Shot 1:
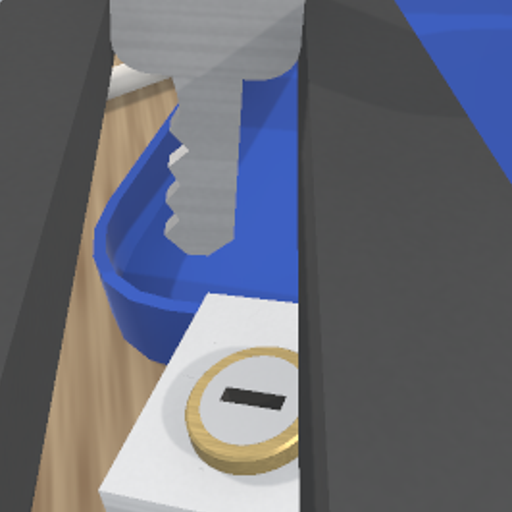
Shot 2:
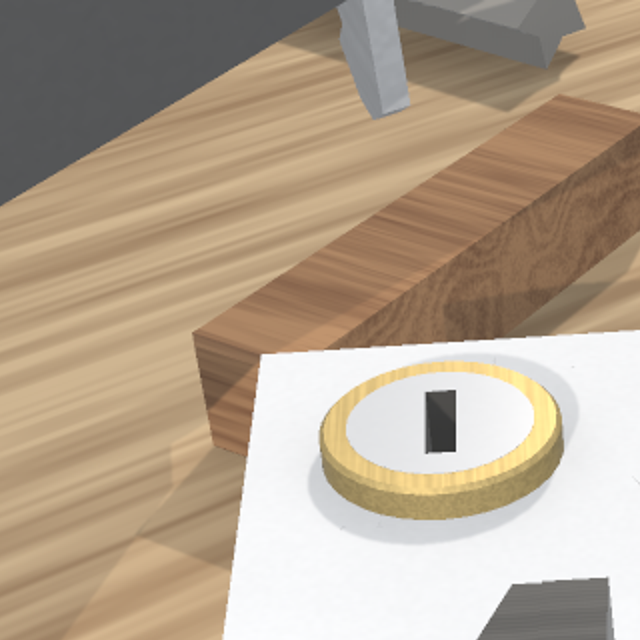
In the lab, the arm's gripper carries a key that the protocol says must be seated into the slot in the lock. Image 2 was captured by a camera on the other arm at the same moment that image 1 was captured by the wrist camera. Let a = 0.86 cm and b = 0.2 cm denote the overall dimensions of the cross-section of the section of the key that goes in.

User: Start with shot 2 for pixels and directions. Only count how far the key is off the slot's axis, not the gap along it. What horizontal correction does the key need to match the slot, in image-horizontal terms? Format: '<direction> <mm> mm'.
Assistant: right 1.7 mm
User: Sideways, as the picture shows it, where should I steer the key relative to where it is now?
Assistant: Further right
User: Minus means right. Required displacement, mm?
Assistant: -1.7 mm
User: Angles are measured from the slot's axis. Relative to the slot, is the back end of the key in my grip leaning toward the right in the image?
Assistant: No
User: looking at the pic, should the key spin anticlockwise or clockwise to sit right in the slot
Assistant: clockwise
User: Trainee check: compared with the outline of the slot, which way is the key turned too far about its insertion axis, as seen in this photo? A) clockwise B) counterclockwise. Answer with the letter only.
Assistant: B
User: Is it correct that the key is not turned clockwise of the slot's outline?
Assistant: Yes
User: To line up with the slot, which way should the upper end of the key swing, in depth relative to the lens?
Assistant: Away from the lens
